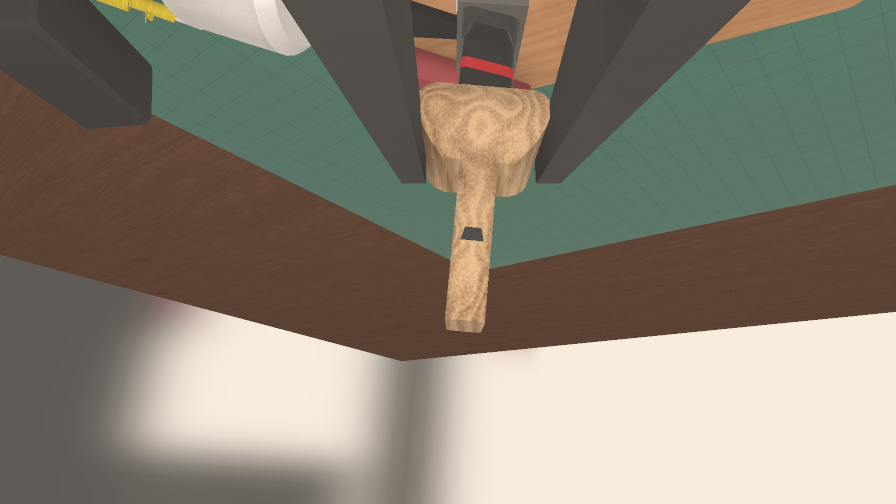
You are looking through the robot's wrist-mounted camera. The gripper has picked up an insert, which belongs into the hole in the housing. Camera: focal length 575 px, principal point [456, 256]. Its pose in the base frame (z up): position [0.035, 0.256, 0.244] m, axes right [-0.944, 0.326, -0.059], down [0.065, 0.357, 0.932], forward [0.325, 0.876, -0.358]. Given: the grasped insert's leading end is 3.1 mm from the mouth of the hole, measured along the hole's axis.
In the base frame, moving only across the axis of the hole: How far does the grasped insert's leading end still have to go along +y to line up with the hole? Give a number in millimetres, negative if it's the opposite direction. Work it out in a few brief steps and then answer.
Move right ≈ -0.1 mm, along [-0.95, 0.32, 0.01]
Move to the far side ≈ 2.1 mm, along [0.31, 0.94, -0.15]
y: -0.1 × 0.32 + 2.1 × 0.94 = 1.9 mm
Final answer: 1.9
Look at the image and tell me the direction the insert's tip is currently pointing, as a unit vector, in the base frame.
[-0.08, -0.13, -0.99]
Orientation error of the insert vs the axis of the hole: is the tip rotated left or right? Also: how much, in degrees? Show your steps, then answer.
Tip at [488, 47]
50 mm back along its center line: [474, 205]
If it were straight, that would be at [479, 205]
The difference has a component of 4.6 px left
At about 3.54 px/mm, that's 4.6 / 3.54 = 1.3 mm
Its back end leans asin(1.3 / 50) = 1° that way, so its tip points right
Final answer: 1° right
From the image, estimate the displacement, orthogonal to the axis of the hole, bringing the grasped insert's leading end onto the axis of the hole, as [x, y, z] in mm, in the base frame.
[0.7, 1.9, -0.3]
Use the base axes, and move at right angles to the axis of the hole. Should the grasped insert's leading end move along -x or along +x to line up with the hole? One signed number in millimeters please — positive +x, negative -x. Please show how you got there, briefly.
Move right ≈ -0.1 mm, along [-0.95, 0.32, 0.01]
Move to the far side ≈ 2.1 mm, along [0.31, 0.94, -0.15]
x: -0.1 × -0.95 + 2.1 × 0.31 = 0.7 mm
Final answer: 0.7
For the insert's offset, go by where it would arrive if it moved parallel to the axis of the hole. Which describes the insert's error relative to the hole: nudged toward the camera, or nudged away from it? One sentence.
It's nudged toward the camera.
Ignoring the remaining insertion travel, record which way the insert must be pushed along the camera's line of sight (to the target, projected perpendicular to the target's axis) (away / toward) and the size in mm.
Away, 2.1 mm
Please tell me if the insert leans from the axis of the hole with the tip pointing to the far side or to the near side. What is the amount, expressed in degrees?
0°
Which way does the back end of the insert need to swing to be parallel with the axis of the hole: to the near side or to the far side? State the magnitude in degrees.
0°
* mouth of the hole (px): [488, 41]
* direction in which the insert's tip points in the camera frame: [0.09, -0.97, 0.21]
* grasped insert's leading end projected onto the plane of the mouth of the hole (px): [489, 38]
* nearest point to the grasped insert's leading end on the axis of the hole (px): [488, 51]
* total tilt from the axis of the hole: 2°
